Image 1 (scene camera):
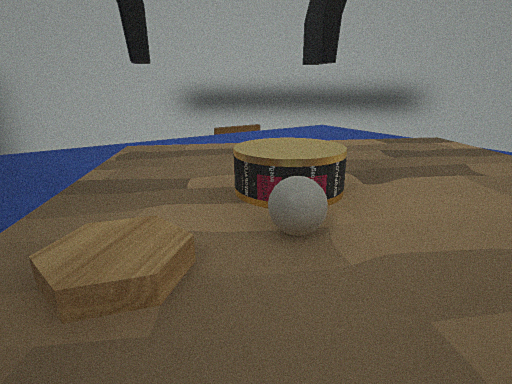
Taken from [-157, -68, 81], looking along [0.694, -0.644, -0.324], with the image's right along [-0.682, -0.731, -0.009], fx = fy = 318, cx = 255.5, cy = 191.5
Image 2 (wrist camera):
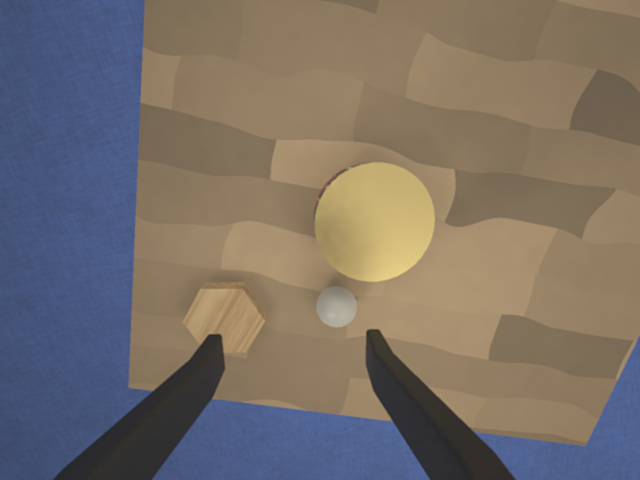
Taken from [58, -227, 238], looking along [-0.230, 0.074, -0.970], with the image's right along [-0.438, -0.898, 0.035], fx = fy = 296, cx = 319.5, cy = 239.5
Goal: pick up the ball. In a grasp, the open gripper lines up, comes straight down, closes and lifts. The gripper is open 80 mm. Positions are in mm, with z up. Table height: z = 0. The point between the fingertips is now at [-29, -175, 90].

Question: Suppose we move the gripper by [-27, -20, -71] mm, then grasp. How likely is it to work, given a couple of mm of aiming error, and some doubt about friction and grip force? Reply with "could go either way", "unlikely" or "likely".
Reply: likely

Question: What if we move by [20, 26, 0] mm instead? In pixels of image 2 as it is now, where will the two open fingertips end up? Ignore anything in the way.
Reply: [163, 344] and [308, 339]
